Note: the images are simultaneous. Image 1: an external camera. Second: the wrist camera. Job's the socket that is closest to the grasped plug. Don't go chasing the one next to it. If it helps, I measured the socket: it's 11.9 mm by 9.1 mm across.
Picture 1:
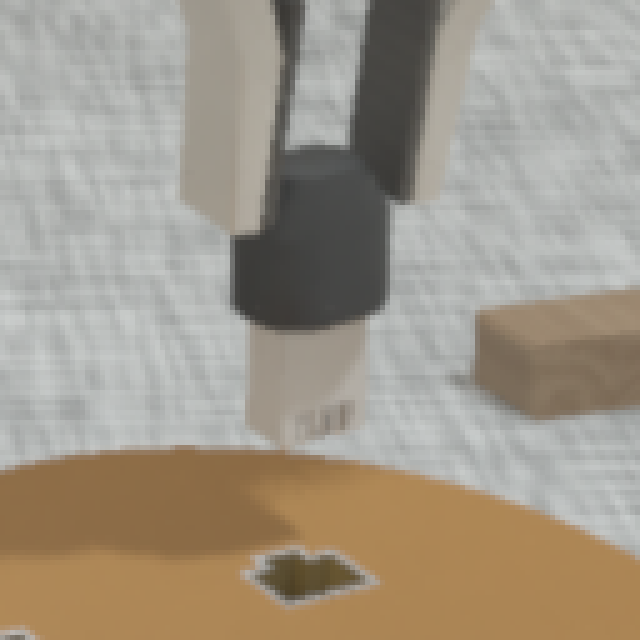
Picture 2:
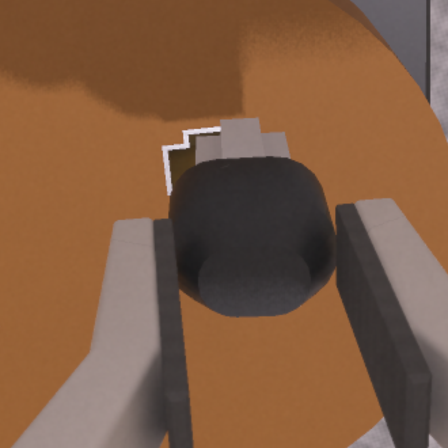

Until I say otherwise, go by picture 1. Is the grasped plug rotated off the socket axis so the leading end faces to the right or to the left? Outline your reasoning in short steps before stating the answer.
Leading end at [305, 428]
30 mm back along its center line: [312, 179]
If it were straight, that would be at [333, 182]
The difference has a component of 21.8 px to the left
At about 9.25 px/mm, that's 21.8 / 9.25 = 2.4 mm
Its tail end leans asin(2.4 / 30) = 5° that way, so its leading end points to the right
Final answer: Right
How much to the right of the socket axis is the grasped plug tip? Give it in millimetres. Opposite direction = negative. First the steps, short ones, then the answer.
Leading end at [305, 428], socket at [310, 578]
Gap along the axis ≈ 13.9 mm
Pushed straight in, it lands at [292, 538]
Its miss has a component of 22.2 px to the left
Scale that way ≈ 9.12 px/mm
Offset = 22.2 / 9.12 = 2.4 mm
Final answer: -2.4
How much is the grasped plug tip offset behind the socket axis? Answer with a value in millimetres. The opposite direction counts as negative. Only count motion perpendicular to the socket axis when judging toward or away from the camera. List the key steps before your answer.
Picture 1: leading end at [305, 428], socket at [310, 578]
Picture 2: leading end at [241, 156], socket at [209, 166]
Let g be the gap along the axis, d the offset away from picture 1's camera, and s the offset to the right in picture 1
s ≈ -2.4 mm
In picture 1 it looks 16.3 mm out along the axis: 0.88 g + 0.47 d = 16.3
In picture 2 it looks -0.7 mm out along the axis: 0.45 g - 0.63 d + 0.63 s = -0.7
Solving: g = 13.9 mm, d = 8.6 mm
Final answer: 8.6
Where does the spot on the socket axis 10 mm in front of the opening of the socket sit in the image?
[319, 497]
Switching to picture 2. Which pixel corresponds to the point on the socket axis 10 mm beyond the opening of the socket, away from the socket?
[214, 198]
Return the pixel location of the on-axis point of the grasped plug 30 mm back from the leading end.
[252, 270]
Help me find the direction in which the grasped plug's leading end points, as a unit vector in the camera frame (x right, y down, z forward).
[0.08, -0.34, 0.94]
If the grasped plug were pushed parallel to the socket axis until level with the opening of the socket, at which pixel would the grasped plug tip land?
[231, 114]
